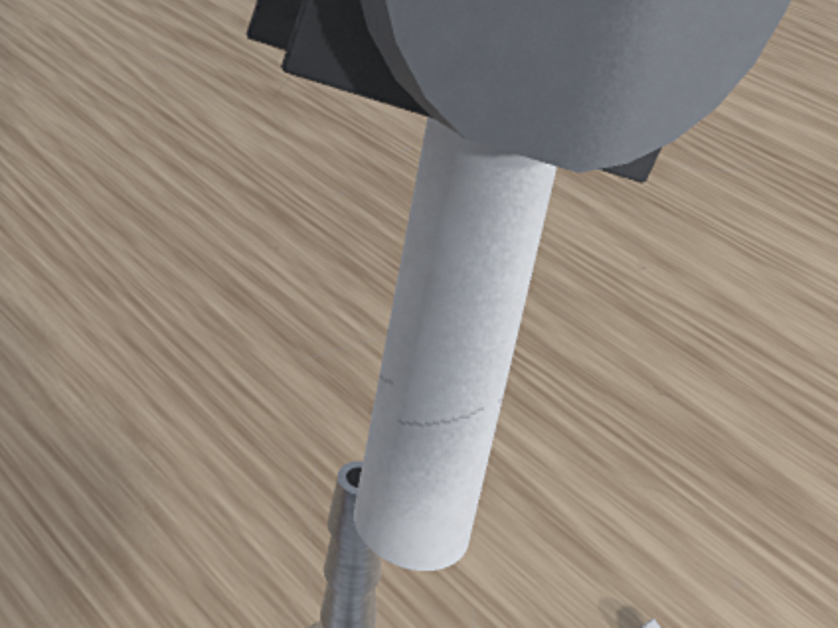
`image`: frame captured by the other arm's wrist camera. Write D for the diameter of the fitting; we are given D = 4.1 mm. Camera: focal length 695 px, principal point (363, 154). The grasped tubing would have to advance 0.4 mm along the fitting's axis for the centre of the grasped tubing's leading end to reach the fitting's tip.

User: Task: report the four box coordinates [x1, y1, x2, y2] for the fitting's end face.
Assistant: [337, 461, 384, 495]
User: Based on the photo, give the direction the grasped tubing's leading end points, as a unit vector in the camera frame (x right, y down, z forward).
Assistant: [-0.16, 0.96, 0.23]
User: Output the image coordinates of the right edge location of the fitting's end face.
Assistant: (384, 480)
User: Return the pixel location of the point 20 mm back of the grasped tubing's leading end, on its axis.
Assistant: (474, 220)
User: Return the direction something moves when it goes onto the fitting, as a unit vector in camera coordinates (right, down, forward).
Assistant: [-0.08, 0.96, 0.27]
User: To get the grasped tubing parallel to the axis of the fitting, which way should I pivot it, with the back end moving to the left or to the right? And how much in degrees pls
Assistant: Left, 4°
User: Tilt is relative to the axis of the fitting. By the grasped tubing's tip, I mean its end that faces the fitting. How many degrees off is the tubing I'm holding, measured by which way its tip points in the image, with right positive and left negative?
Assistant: -4°
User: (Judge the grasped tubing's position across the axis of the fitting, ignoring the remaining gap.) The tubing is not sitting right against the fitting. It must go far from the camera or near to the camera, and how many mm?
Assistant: Far from the camera, by 4.1 mm.
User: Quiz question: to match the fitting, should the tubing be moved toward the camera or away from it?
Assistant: Away from it
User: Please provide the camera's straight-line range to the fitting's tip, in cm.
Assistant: 5.2 cm
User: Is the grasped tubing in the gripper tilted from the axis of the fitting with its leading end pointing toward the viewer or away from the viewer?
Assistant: Toward
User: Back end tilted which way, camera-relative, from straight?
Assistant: Away from the camera.
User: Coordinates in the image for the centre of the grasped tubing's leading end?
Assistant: (410, 526)
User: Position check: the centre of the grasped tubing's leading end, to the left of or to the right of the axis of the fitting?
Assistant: Right
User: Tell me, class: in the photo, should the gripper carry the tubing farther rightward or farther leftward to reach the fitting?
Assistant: It should carry it farther leftward.
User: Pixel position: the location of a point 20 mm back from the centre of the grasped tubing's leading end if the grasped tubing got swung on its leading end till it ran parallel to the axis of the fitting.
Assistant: (446, 221)
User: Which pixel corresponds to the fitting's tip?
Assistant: (361, 477)
